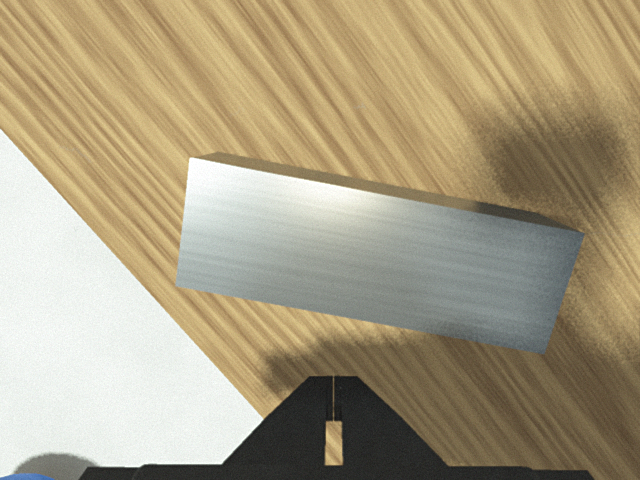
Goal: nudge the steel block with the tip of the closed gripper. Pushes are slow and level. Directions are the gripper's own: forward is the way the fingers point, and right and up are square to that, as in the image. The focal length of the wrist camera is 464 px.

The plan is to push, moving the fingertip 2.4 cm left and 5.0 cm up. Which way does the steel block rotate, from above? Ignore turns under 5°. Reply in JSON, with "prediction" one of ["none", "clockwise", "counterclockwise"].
{"prediction": "clockwise"}

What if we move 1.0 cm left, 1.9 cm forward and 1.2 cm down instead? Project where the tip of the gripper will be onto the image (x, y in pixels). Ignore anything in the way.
(305, 385)

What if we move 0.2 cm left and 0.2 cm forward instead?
(327, 380)

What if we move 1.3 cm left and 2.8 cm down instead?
(292, 462)

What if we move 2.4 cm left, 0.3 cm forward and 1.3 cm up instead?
(253, 339)

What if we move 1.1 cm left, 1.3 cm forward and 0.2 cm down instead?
(299, 367)
